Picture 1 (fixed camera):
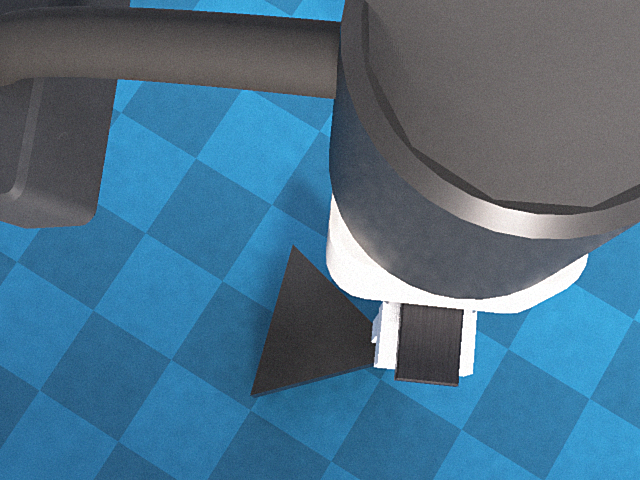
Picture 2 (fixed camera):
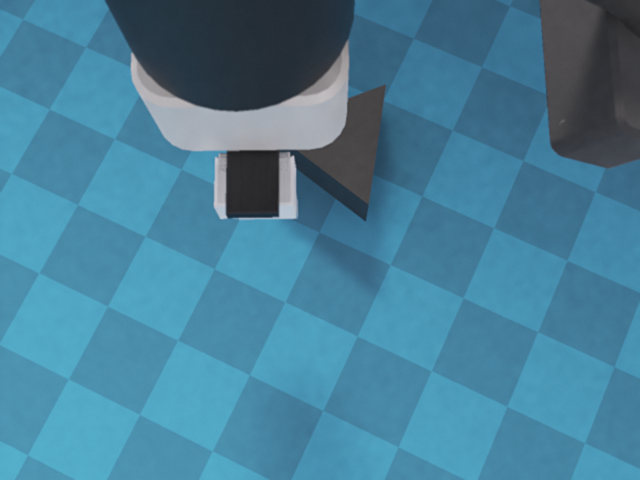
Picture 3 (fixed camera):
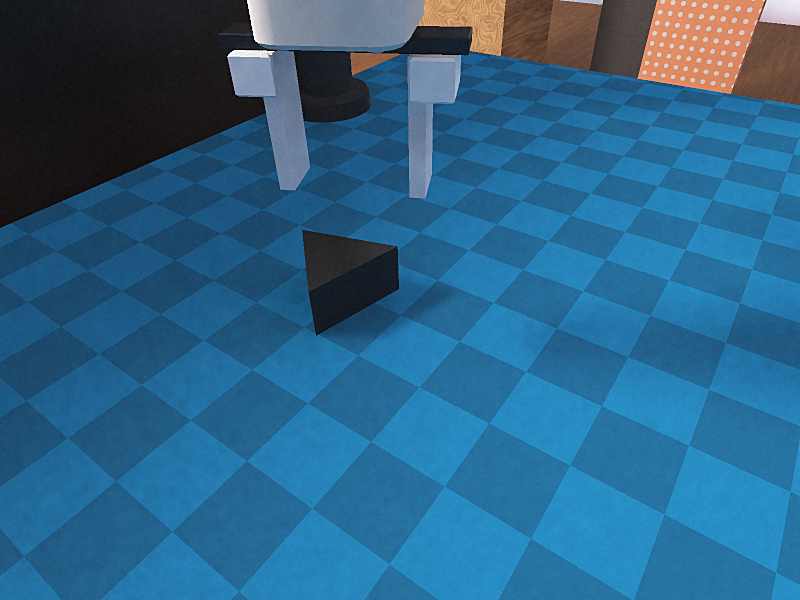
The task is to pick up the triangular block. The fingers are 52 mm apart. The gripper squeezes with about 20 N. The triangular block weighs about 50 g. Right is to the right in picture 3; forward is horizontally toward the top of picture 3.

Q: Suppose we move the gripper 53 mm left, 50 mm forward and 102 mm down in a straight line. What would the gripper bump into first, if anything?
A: The triangular block
